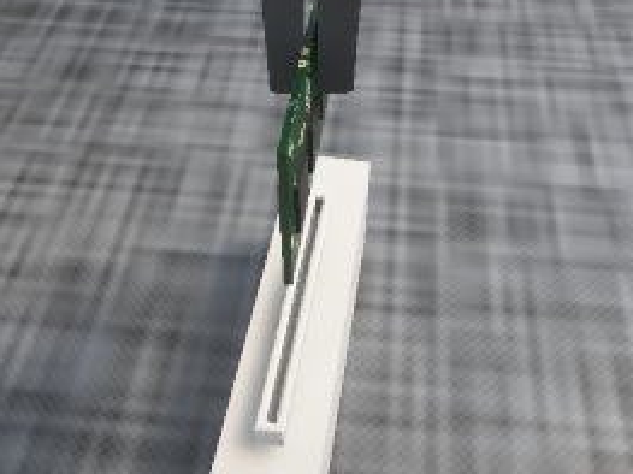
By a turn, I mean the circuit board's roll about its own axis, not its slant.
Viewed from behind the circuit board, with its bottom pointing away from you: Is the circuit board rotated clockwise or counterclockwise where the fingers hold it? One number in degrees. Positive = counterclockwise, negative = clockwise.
-8

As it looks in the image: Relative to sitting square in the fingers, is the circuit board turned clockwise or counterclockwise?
Clockwise

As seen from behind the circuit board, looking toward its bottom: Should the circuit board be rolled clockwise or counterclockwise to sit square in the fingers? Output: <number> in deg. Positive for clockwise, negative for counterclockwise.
-8

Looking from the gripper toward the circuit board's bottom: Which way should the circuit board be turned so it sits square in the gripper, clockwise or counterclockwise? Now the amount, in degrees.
Counterclockwise, 8°
